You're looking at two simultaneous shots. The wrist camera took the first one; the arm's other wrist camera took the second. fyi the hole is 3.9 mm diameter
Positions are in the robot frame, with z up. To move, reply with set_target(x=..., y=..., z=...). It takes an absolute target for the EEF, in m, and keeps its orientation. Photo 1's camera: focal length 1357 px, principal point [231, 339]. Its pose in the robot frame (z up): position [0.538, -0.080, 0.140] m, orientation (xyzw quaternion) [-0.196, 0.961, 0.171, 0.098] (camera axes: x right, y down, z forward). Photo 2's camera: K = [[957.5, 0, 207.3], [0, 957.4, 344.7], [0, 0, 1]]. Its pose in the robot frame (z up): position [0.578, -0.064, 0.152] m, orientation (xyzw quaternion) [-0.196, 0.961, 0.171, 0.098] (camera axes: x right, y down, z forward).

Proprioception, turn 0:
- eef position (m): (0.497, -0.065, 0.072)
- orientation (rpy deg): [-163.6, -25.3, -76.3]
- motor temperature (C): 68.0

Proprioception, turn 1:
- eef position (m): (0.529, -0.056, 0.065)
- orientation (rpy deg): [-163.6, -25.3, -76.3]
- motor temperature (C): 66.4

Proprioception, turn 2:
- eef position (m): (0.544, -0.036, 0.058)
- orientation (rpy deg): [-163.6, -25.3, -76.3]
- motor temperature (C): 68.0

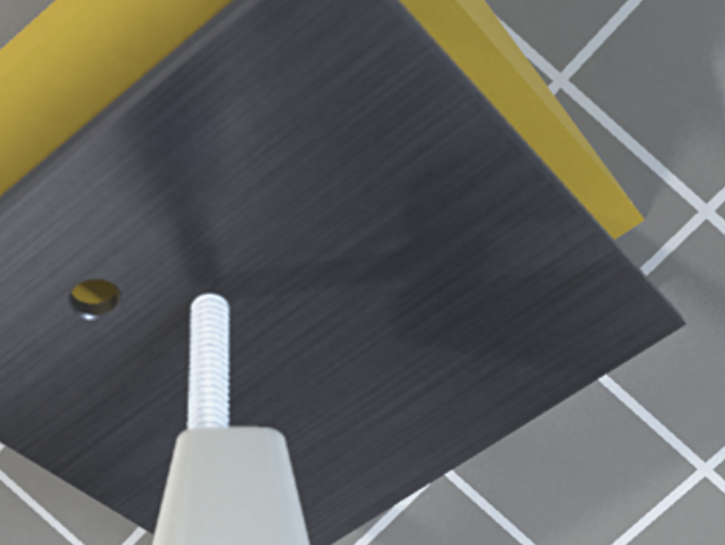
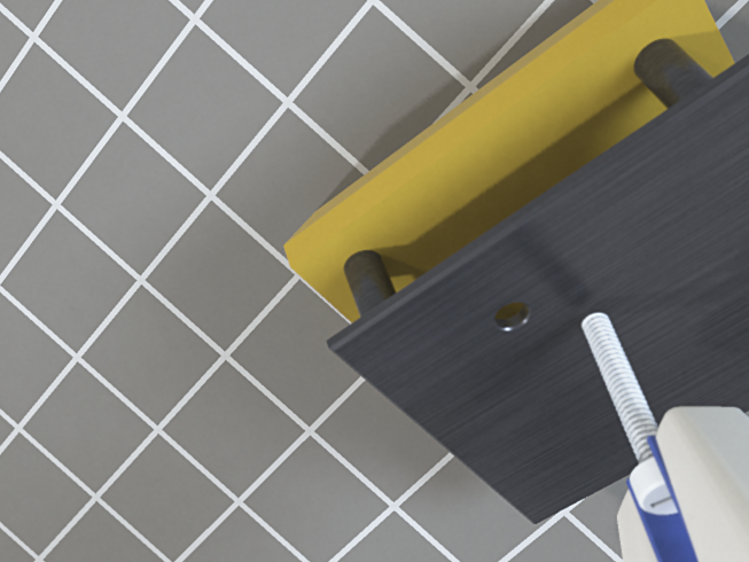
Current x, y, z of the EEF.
(0.544, -0.036, 0.058)
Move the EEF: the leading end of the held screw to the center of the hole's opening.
set_target(x=0.553, y=-0.033, z=0.060)
